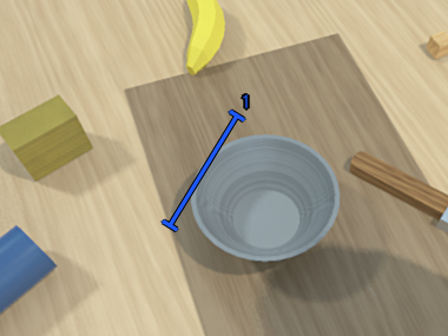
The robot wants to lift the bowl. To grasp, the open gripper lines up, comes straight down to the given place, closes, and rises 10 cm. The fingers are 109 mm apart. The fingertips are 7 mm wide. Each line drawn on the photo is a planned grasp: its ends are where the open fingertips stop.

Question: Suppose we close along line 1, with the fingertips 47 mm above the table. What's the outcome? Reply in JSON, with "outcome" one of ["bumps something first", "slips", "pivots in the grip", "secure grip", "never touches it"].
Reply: {"outcome": "never touches it"}
